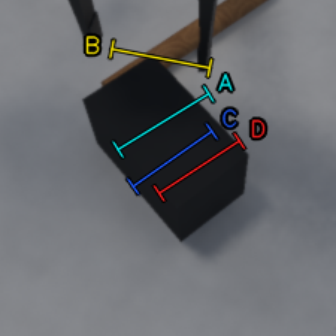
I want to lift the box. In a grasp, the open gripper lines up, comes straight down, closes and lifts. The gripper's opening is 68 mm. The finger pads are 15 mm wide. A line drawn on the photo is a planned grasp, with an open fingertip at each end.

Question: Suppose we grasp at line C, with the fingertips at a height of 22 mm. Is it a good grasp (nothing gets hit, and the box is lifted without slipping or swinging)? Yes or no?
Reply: Yes
